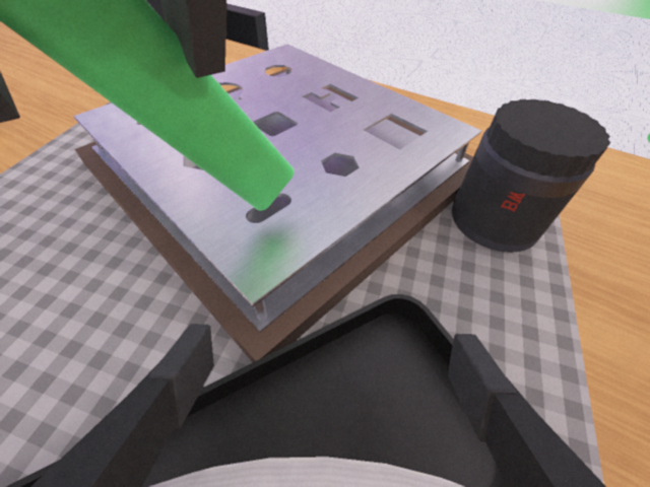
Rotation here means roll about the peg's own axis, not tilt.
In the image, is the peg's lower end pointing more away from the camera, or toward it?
Away
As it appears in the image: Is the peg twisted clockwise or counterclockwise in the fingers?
Counterclockwise
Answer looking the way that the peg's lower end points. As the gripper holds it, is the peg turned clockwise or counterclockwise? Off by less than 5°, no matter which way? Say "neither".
Counterclockwise
